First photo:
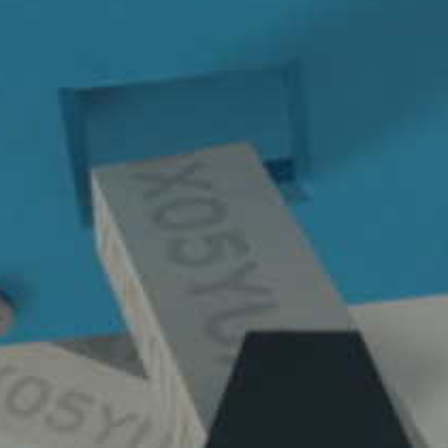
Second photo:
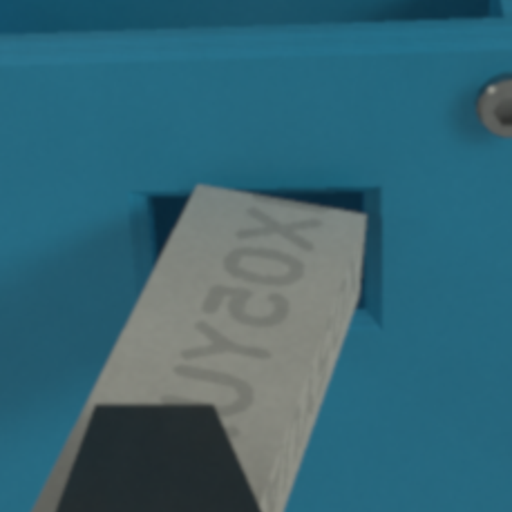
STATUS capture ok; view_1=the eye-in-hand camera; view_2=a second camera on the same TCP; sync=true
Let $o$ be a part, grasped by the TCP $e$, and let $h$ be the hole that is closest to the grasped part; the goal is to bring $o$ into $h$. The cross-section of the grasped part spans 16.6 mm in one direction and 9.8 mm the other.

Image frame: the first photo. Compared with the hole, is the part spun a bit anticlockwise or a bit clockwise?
clockwise
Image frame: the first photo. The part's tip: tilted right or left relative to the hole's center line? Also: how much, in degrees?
13 degrees left
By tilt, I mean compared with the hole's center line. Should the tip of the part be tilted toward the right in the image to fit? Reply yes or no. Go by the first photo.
yes
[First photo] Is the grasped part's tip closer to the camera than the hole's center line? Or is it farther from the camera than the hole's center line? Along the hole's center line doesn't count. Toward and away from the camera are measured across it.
Farther
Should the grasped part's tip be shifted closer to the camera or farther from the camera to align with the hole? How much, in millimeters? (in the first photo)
4.5 mm closer
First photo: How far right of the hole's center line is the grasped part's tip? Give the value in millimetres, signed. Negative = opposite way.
-2.1
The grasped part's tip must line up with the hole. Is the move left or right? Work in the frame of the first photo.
Right
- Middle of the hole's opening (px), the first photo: (189, 145)
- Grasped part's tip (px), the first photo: (172, 193)
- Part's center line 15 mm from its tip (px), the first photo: (212, 276)
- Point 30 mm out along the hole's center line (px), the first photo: (203, 331)
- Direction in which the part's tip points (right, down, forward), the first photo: [-0.30, -0.49, 0.82]
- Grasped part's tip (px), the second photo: (278, 239)
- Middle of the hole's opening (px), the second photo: (257, 263)
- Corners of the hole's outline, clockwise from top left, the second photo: (145, 205), (364, 200), (366, 319), (155, 321)
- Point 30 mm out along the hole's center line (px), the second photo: (249, 466)
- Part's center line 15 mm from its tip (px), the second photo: (239, 332)
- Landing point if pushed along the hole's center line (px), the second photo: (278, 227)
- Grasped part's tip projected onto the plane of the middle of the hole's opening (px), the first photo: (171, 182)
